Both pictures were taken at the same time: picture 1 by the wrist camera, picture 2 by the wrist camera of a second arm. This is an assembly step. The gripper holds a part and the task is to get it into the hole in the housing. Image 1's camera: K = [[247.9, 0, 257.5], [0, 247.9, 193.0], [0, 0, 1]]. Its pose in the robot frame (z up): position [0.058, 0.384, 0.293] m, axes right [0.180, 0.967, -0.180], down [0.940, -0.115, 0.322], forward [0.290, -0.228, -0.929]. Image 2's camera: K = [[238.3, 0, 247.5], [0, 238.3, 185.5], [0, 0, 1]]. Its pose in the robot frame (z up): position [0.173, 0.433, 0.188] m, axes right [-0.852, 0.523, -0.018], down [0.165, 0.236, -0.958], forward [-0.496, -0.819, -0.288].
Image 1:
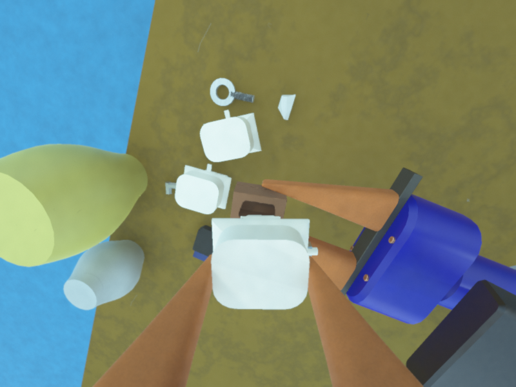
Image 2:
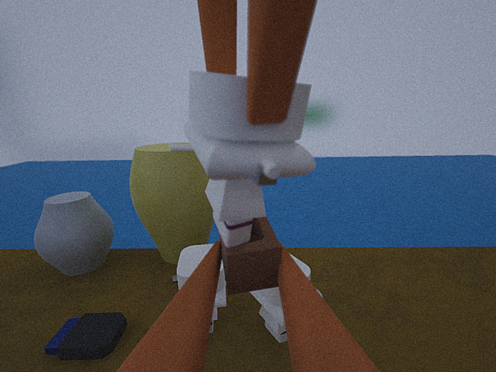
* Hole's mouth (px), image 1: (257, 211)
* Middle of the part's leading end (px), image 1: (260, 222)
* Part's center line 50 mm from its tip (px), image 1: (260, 259)
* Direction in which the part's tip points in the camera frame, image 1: [0.01, -0.26, 0.97]
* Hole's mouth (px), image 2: (246, 225)
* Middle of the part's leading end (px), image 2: (230, 229)
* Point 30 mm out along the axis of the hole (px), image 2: (247, 166)
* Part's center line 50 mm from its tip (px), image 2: (241, 119)
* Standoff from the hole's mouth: 0.8 mm
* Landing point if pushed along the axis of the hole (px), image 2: (230, 231)
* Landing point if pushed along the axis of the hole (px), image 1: (260, 222)
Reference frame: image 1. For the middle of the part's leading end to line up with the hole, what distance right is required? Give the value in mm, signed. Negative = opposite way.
-2.3
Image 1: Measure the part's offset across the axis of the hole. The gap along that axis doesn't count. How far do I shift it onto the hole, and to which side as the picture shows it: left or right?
2.3 mm to the left
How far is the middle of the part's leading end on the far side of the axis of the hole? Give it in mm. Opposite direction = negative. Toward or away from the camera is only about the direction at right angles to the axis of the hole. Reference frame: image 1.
8.2
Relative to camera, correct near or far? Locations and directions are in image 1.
Near
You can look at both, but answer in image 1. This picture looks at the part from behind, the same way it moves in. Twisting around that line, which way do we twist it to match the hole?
Clockwise.
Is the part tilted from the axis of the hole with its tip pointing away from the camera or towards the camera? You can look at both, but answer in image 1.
Away
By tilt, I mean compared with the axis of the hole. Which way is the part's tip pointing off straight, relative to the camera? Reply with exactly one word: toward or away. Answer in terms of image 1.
away
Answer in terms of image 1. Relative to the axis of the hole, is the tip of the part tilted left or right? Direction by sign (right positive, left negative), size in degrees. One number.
-0.6
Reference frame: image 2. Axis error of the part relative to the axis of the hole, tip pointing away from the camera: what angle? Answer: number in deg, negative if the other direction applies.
-0.9
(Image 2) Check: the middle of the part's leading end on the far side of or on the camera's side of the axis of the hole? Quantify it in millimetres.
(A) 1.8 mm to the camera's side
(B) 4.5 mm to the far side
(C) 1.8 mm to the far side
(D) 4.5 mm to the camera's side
D
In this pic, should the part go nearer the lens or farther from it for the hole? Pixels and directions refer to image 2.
Farther
